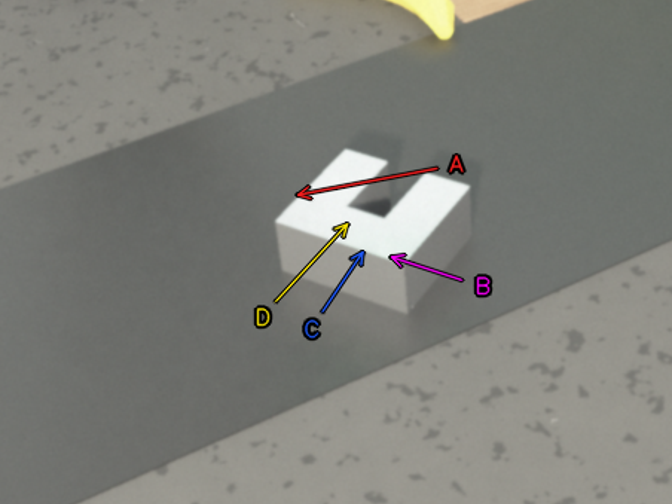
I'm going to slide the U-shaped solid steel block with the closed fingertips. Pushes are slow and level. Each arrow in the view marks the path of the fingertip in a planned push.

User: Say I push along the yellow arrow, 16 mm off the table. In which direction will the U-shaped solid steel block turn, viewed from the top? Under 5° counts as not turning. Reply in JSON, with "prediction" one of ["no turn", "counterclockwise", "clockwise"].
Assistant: {"prediction": "clockwise"}
